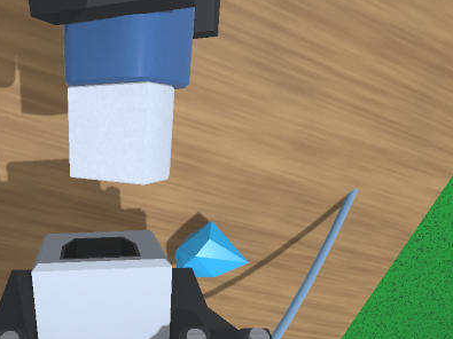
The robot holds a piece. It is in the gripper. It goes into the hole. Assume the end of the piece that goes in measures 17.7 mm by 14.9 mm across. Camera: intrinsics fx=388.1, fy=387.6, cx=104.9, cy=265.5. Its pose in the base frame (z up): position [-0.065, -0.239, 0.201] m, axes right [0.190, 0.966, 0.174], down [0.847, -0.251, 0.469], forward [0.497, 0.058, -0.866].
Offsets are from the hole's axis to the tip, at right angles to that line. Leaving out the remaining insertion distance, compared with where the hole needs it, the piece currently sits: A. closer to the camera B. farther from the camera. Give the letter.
A
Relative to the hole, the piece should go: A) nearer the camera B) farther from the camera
B
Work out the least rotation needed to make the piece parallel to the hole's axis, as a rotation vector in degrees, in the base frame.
[0, 1, 2]
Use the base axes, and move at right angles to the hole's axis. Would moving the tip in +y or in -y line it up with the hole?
-y
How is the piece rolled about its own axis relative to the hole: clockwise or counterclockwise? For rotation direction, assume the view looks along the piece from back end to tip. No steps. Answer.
Clockwise
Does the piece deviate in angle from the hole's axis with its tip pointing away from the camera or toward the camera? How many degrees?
1° toward
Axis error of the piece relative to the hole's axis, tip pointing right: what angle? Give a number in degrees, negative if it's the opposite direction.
-2
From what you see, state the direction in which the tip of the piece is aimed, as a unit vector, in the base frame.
[0.97, -0.22, 0.14]
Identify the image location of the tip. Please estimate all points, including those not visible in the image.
(125, 177)
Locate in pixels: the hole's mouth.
(99, 247)
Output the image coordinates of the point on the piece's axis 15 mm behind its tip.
(127, 98)
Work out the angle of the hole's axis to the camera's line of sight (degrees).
71
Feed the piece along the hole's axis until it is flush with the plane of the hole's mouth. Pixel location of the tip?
(126, 268)
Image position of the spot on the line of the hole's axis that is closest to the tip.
(96, 168)
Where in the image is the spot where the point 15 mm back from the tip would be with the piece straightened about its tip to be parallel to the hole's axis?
(125, 98)
